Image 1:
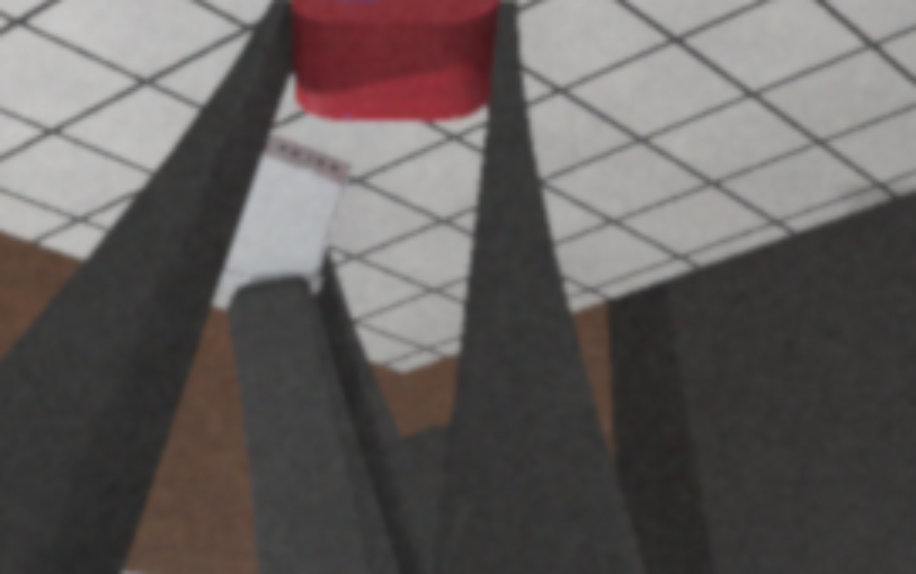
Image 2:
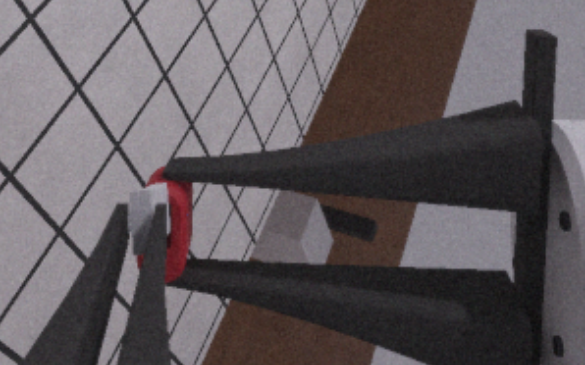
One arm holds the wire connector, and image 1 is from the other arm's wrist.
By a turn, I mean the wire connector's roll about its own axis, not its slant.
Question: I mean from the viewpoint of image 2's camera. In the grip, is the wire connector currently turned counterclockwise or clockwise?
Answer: Counterclockwise
